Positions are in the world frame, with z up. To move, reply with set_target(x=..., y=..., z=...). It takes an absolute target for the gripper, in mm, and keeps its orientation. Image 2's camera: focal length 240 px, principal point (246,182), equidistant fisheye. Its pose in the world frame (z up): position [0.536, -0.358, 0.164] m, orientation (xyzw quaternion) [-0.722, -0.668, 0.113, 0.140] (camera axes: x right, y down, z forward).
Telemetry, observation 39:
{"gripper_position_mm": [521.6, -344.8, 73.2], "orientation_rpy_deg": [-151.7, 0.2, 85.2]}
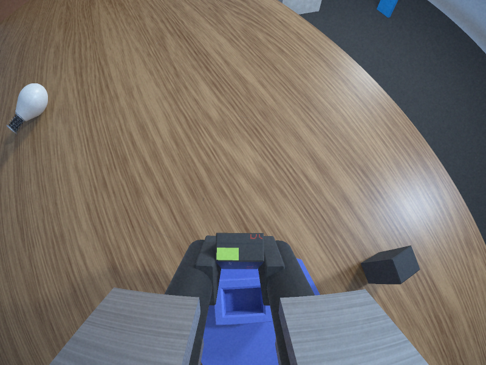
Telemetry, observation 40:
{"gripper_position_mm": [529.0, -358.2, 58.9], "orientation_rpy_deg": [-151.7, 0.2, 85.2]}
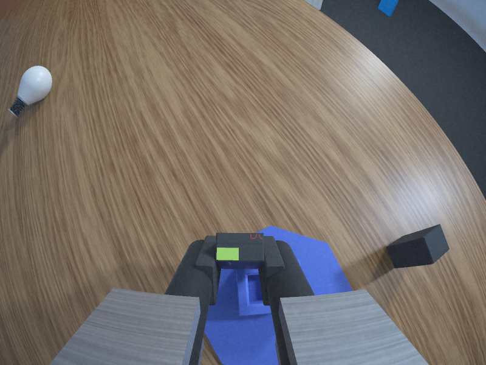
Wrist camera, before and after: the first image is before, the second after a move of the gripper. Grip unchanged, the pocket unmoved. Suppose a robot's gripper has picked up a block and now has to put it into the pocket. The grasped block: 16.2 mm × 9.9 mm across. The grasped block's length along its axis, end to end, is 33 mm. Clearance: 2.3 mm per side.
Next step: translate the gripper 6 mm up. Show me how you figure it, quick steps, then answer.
Now at [529.0, -358.2, 58.9]
Move by [0.0, 0.0, 6.0]
x: 529.0 + 0.0 = 529.0
y: -358.2 + 0.0 = -358.2
z: 58.9 + 6.0 = 64.9
So: set_target(x=529.0, y=-358.2, z=64.9)
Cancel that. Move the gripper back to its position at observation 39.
set_target(x=521.6, y=-344.8, z=73.2)
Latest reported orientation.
[-151.7, 0.2, 85.2]
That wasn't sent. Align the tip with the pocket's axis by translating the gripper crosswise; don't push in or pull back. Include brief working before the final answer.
Now at [529.0, -358.2, 58.9]
Move by [15.6, 13.4, 0.0]
x: 529.0 + 15.6 = 544.6
y: -358.2 + 13.4 = -344.8
z: 58.9 + 0.0 = 58.9
So: set_target(x=544.6, y=-344.8, z=58.9)
